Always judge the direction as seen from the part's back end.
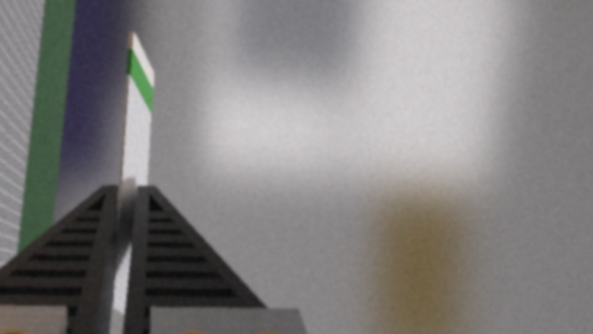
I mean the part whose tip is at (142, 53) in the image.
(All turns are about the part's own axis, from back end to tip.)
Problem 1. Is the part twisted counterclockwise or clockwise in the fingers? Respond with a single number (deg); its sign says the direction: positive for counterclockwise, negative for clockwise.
14.4

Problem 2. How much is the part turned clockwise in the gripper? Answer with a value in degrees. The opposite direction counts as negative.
-14.4

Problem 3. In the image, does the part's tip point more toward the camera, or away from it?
Away
